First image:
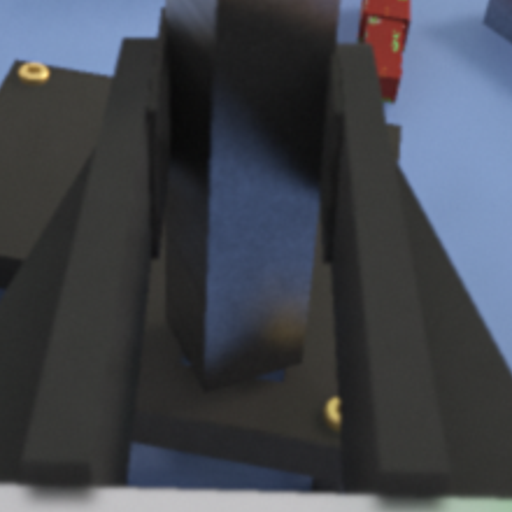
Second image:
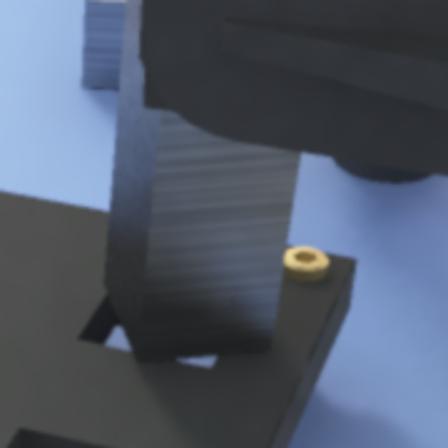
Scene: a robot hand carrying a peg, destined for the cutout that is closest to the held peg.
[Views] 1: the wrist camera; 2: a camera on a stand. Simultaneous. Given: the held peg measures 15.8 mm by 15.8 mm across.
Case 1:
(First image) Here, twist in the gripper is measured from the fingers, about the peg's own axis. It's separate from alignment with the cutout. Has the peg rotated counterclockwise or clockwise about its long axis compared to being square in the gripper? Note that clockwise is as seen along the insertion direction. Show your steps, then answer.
Across its leading end, its midline runs from [188, 356] to [276, 330]
Square in the fingers, that would run from [184, 341] to [280, 345]
So it's rolled about 24° counterclockwise
Final answer: Counterclockwise
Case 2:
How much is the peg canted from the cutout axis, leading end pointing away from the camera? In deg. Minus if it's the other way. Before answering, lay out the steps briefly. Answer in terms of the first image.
If it were straight, the peg would be seen about 44° from end-on
It's seen about 42° from end-on
Its upper end leans 44 - 42 = 2° closer to the camera, so its leading end points farther from the camera
Final answer: +2
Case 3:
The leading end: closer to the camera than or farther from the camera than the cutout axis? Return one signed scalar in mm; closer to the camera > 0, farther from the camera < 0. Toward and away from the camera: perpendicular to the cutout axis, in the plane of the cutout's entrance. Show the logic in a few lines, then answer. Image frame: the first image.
The first image: leading end at [232, 343], cutout at [238, 334]
The second image: leading end at [184, 320], cutout at [163, 319]
Let g be the gap along the axis, d the offset away from the first image's camera, and s the offset to the right in the first image
s ≈ -0.6 mm
In the first image it looks -1.4 mm out along the axis: 0.71 g + 0.71 d = -1.4
In the second image it looks 2.5 mm across the axis (right is positive): -0.98 d + 0.2 s = 2.5
Solving: g = 0.7 mm, d = -2.7 mm
Final answer: +2.7
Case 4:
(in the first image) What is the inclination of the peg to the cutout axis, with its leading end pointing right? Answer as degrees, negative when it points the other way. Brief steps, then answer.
Leading end at [232, 343]
50 mm back along its center line: [246, 73]
If it were straight, that would be at [271, 67]
The difference has a component of 23.9 px left
At about 7.9 px/mm, that's 23.9 / 7.9 = 3.0 mm
Its upper end leans asin(3.0 / 50) = 3° that way, so its leading end points right
Final answer: +3
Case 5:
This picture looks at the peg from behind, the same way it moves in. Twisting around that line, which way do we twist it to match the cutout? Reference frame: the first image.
Clockwise.
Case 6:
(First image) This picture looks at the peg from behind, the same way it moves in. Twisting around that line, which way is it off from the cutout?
Counterclockwise.
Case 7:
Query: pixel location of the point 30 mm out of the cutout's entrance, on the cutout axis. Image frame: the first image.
[260, 182]
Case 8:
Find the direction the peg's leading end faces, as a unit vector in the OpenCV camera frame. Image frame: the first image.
[-0.04, 0.78, 0.62]
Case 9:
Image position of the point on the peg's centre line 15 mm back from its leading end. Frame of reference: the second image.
[197, 209]
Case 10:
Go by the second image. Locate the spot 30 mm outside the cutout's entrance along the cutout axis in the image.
[181, 78]
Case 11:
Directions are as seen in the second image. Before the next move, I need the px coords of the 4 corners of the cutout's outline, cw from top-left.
[119, 273], [247, 299], [211, 367], [76, 339]
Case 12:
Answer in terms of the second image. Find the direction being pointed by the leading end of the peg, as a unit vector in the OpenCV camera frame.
[-0.04, 0.73, 0.68]
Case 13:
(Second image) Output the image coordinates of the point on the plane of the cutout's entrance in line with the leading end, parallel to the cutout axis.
[184, 325]
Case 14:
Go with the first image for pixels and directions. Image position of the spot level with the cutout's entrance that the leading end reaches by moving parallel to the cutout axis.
[232, 346]
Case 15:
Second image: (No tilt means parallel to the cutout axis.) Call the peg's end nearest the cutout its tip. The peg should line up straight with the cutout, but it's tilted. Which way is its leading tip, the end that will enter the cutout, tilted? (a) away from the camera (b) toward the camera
a
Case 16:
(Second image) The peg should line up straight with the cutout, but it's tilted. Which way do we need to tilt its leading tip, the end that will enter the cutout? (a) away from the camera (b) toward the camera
b
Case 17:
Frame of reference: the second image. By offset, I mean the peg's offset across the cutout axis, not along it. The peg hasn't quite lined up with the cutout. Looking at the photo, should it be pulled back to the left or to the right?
It should be pulled back to the left.
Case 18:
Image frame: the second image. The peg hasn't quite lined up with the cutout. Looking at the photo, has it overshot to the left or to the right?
It has overshot to the right.
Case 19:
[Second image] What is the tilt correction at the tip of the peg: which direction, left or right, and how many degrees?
Right, 2°
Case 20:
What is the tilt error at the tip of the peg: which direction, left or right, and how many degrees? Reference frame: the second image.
Left, 2°
